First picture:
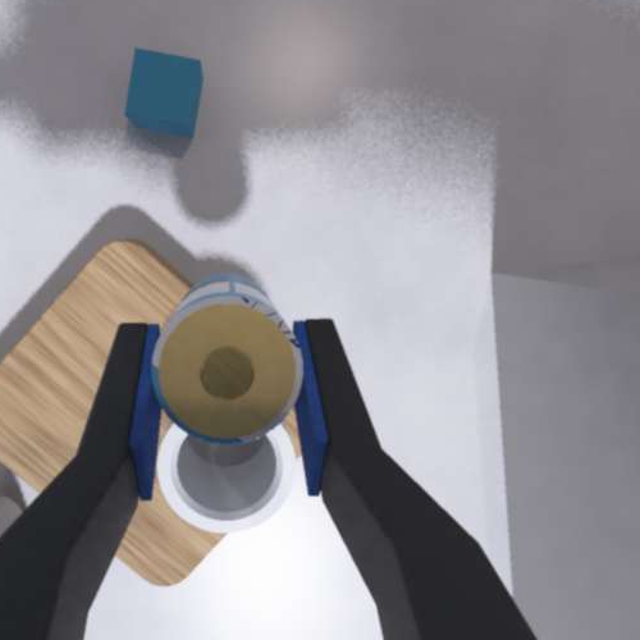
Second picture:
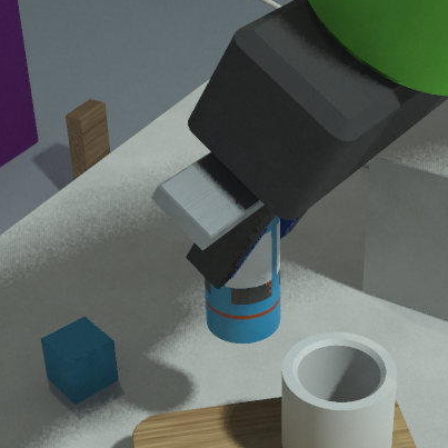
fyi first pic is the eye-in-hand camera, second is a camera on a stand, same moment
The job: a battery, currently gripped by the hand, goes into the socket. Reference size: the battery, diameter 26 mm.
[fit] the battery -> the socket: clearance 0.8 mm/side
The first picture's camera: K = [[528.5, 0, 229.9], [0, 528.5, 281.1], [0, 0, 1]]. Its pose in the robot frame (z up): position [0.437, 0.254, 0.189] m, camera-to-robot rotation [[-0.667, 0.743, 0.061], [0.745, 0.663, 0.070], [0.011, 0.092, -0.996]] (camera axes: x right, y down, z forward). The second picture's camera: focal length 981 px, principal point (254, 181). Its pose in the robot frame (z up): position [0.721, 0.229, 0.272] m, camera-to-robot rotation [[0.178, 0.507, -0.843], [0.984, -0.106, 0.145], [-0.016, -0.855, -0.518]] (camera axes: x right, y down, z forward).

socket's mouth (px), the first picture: (226, 467)
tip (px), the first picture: (226, 322)
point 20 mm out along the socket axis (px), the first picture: (227, 504)
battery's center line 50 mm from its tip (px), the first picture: (227, 372)
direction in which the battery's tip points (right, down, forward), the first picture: [-0.01, -0.09, 1.00]
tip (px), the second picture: (243, 320)
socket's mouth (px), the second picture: (339, 369)
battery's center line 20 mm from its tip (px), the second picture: (242, 274)
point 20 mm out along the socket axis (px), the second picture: (341, 321)
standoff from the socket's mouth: 1.1 mm
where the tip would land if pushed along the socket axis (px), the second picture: (243, 322)
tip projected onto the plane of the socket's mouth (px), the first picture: (226, 321)

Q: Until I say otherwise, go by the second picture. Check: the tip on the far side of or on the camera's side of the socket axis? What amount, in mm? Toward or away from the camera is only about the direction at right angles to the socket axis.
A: far side, 23.6 mm

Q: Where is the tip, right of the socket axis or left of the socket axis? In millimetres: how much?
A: left, 32.6 mm

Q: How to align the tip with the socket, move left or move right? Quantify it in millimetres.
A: right, 32.6 mm

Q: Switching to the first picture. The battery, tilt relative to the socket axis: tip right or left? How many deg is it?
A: 0 deg

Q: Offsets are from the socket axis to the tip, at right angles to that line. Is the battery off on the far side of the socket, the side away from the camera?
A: No

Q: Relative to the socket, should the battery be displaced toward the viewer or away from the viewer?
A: Away from the viewer
